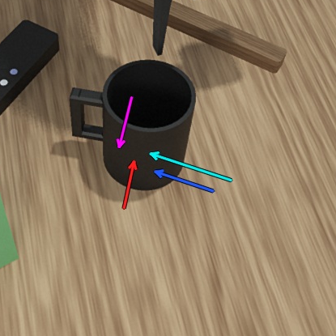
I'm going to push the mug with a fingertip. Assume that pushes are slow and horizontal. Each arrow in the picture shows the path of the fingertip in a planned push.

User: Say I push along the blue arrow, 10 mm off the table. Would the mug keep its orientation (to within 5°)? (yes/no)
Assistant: no
